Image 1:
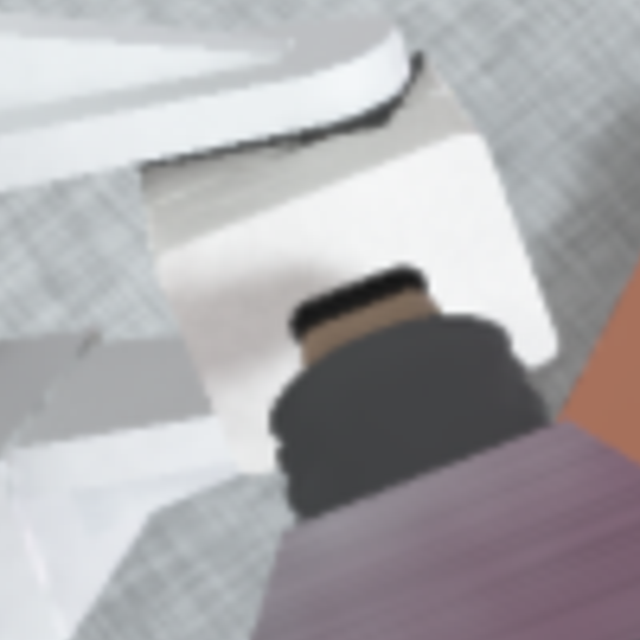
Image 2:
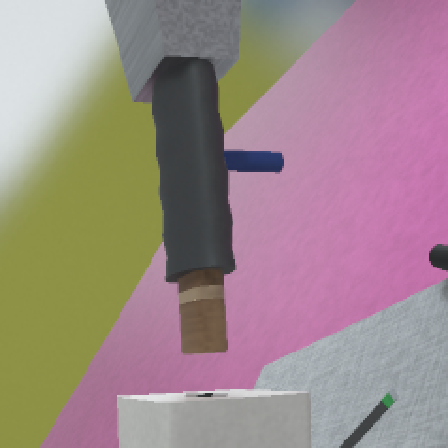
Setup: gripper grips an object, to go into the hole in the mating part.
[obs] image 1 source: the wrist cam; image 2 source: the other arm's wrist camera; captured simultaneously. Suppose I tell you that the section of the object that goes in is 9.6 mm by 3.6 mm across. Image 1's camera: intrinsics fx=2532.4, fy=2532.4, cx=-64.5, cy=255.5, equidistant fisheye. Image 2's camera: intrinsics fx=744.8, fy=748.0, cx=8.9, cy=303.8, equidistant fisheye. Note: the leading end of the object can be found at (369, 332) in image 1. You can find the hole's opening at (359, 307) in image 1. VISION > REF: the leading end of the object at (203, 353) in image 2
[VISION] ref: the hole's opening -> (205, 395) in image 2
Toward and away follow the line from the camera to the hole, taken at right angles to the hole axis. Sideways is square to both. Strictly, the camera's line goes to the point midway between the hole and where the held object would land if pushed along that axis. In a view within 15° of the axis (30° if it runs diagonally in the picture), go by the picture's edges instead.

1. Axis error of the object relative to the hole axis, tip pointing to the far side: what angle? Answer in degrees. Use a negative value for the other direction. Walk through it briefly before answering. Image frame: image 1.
Tip at (369, 332)
30 mm back along its center line: (442, 521)
If it were straight, that would be at (443, 522)
The difference has a component of 1.3 px to the near side
At about 16.89 px/mm, that's 1.3 / 16.89 = 0.1 mm
Its rear end leans asin(0.1 / 30) = 0° that way
Answer: 0

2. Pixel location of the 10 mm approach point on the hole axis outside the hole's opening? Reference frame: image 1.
(380, 360)

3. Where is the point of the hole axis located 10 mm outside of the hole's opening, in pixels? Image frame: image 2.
(201, 310)

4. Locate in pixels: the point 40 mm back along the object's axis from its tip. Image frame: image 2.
(177, 37)

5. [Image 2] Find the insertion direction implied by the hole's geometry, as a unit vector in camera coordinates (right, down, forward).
[0.03, 1.00, -0.09]

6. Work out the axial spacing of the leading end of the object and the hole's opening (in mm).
4.9 mm

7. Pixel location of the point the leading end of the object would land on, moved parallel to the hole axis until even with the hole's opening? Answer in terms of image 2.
(205, 395)

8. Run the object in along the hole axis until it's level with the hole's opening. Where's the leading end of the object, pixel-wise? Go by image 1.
(359, 307)
